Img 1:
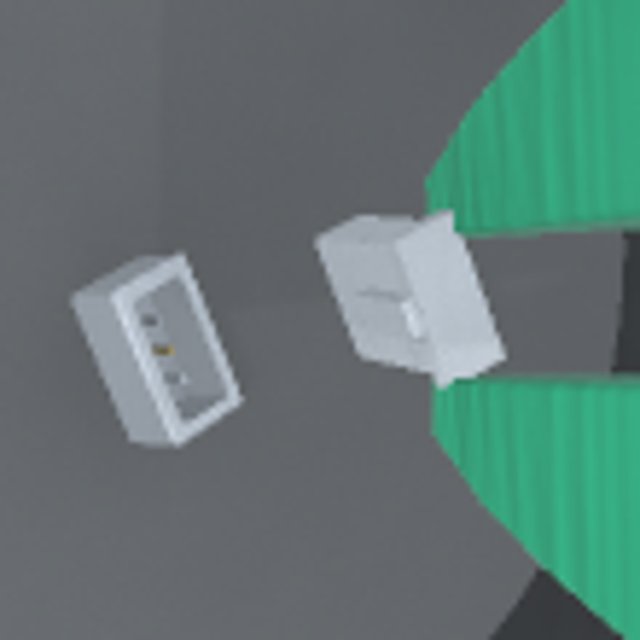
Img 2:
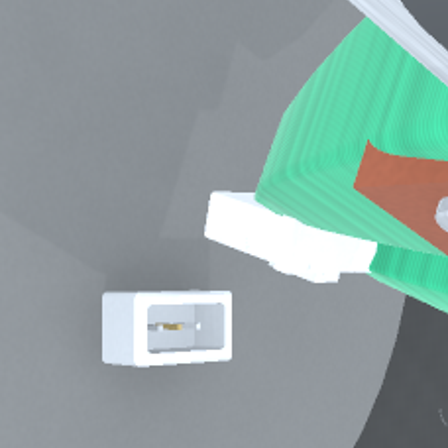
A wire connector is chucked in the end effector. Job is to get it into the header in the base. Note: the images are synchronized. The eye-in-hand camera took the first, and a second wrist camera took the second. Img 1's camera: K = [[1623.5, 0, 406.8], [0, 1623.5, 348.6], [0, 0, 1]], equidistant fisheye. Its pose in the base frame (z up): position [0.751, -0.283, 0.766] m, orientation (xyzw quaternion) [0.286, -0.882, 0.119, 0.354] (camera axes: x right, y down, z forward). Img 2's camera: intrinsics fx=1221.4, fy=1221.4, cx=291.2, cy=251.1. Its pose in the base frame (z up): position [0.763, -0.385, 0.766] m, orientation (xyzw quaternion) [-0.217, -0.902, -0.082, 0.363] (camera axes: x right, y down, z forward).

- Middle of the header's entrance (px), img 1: (181, 349)
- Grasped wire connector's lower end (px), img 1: (360, 286)
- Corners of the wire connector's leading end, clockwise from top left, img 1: (312, 238), (362, 213), (406, 332), (358, 359)
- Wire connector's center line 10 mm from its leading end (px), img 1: (417, 295)
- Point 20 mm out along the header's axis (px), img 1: (327, 348)
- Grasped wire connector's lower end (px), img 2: (244, 214)
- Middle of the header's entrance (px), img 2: (187, 327)
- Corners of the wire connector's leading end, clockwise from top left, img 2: (209, 190), (285, 193), (277, 237), (202, 237)
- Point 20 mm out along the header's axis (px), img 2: (299, 334)
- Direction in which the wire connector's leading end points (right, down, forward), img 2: [-0.67, -0.24, 0.70]
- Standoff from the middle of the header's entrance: 10.2 mm
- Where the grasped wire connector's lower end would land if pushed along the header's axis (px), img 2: (190, 217)
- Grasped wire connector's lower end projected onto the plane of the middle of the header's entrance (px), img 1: (288, 290)
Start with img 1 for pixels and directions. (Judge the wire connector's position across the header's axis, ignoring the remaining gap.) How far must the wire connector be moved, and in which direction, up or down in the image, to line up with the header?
5.2 mm down
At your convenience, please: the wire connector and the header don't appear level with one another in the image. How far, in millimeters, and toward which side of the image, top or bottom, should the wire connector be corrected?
Toward the bottom, 5.2 mm
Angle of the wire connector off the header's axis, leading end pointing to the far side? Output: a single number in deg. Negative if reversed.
13
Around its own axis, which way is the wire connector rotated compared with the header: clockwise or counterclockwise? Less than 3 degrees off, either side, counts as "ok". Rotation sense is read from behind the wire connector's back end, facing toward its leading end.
ok
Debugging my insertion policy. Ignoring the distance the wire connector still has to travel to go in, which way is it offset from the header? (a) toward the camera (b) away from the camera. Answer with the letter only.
b
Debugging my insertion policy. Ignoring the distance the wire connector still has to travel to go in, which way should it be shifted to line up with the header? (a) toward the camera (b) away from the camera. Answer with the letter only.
a
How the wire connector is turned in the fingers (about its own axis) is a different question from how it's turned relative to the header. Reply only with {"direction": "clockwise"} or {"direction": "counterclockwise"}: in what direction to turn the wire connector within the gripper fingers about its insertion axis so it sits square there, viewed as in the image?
{"direction": "clockwise"}
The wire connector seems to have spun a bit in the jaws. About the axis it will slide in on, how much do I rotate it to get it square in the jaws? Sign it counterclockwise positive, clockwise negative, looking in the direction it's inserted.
-24°
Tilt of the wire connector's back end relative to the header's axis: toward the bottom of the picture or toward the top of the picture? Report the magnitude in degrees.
6 degrees down
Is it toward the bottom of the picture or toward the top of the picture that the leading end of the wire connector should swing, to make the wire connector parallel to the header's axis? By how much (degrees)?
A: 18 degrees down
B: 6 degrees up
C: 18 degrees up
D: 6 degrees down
D
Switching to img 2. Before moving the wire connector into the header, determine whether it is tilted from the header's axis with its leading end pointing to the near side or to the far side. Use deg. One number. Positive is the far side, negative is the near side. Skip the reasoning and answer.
0
